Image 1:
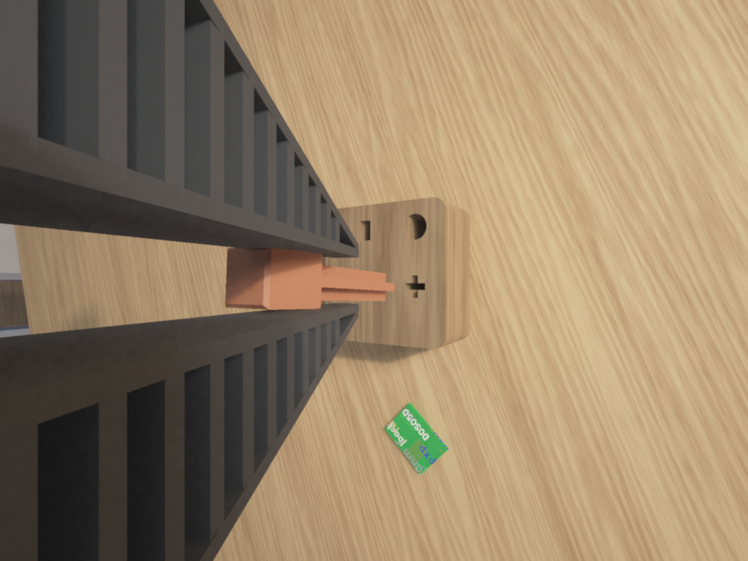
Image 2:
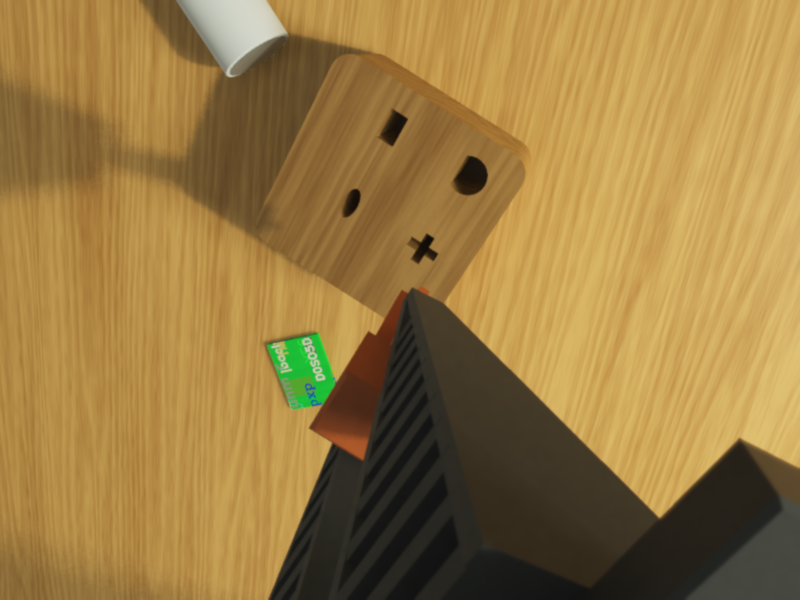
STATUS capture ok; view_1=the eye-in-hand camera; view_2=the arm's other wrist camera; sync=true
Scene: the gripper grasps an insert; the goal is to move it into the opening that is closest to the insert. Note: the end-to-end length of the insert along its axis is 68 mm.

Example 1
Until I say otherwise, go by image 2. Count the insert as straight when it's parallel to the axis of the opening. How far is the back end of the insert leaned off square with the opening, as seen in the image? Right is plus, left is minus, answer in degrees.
3°
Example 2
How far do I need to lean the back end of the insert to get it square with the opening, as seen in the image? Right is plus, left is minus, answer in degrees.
-3°
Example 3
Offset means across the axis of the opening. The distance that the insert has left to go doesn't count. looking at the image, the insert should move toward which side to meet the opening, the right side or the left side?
the left side
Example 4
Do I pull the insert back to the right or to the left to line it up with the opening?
left
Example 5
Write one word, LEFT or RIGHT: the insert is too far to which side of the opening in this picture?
RIGHT
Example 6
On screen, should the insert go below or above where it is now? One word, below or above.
above
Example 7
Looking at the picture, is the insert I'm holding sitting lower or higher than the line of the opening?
lower
